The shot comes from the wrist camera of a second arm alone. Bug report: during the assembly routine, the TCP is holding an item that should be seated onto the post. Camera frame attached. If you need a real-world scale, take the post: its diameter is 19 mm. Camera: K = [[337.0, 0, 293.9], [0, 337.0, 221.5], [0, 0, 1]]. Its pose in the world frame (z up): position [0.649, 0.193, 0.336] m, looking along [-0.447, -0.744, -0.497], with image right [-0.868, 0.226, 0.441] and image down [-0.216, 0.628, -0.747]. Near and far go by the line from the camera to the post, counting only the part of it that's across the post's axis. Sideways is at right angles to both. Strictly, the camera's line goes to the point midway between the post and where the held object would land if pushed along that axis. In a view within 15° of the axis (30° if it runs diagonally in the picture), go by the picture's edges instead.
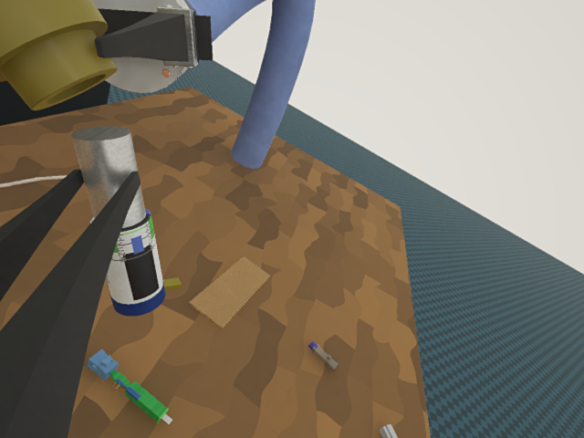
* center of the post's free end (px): (101, 133)
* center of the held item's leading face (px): (76, 89)
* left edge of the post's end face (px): (71, 135)
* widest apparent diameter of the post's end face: 59 px
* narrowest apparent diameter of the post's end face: 14 px
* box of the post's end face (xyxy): [71, 126, 130, 140]
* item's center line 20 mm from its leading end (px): (29, 24)
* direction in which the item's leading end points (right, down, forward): [0.43, 0.79, 0.44]
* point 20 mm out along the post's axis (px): (88, 73)
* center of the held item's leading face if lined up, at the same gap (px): (91, 86)
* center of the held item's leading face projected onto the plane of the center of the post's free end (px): (88, 137)
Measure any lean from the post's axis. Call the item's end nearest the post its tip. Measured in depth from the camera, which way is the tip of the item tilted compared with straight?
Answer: Toward the camera
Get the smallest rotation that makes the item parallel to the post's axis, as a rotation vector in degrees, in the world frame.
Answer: [-9, -27, -1]
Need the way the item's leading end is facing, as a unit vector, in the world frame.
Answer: [-0.74, 0.26, -0.62]
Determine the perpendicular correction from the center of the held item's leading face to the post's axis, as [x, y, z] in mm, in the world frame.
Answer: [-3.0, -5.2, 0.3]
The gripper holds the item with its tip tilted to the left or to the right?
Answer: The tip is tilted to the right.
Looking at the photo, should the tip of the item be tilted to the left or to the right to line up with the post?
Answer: To the left.
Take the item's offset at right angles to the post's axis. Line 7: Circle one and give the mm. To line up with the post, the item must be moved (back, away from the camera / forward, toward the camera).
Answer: Back, away from the camera, 4.2 mm
